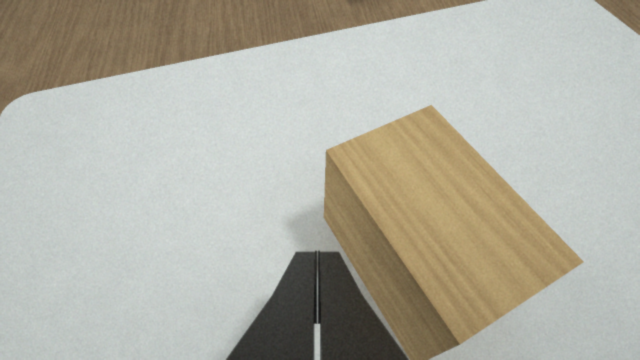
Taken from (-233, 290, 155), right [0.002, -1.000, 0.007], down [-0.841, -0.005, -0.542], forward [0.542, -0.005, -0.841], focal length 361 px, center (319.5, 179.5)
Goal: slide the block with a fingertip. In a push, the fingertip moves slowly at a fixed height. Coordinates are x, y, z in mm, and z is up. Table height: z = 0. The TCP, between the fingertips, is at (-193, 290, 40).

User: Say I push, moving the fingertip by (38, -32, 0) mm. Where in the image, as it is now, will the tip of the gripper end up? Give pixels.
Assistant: (401, 171)

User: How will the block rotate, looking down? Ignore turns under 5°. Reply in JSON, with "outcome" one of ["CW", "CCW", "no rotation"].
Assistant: {"outcome": "CW"}
